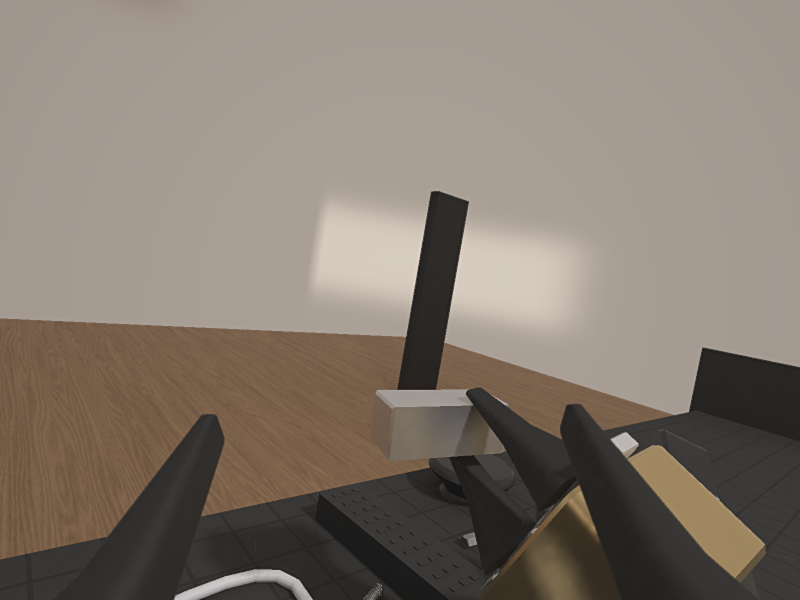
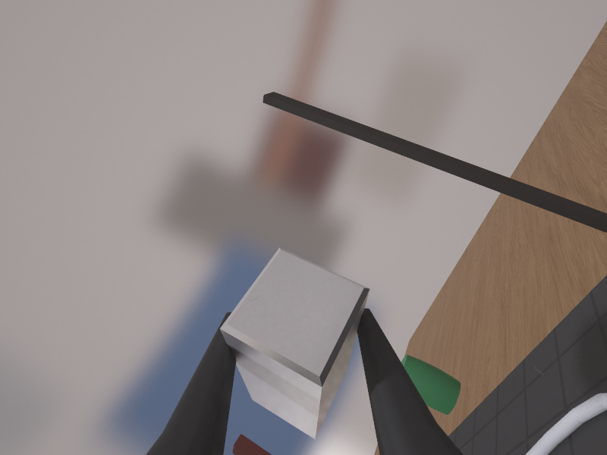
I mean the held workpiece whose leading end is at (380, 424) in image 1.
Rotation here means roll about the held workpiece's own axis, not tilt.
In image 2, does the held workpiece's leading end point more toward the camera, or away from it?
away

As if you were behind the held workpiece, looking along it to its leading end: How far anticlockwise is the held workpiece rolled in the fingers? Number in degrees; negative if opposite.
-31

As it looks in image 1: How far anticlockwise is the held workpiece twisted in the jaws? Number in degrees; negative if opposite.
+31
